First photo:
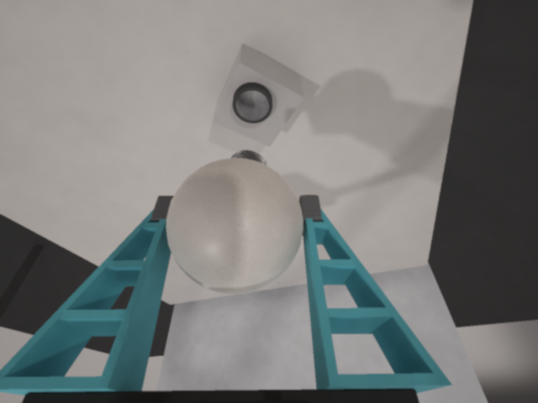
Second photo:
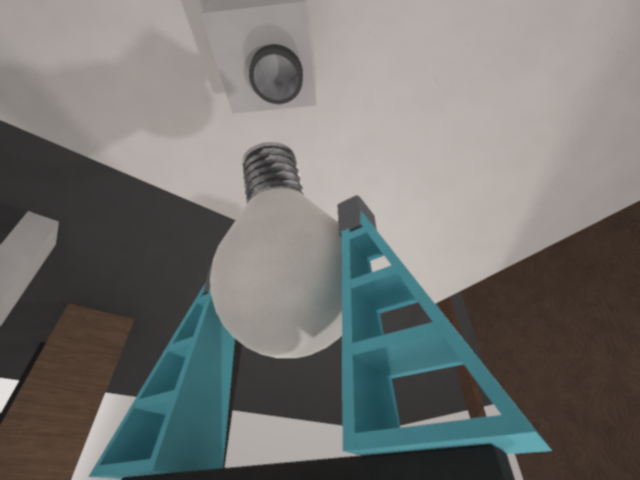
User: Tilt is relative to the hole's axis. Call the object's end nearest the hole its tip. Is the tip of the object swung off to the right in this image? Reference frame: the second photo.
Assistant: No.
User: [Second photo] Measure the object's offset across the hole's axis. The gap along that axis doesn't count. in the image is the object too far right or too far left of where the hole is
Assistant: too far right
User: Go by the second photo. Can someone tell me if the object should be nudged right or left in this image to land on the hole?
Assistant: It should be nudged left.
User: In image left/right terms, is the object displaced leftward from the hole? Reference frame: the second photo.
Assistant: No
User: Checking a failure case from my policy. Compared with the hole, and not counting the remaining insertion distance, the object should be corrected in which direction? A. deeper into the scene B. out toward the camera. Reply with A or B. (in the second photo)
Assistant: B
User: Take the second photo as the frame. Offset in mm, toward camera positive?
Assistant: -2.2 mm
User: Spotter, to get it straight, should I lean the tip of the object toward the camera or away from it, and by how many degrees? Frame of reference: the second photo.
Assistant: Away from the camera, 11°
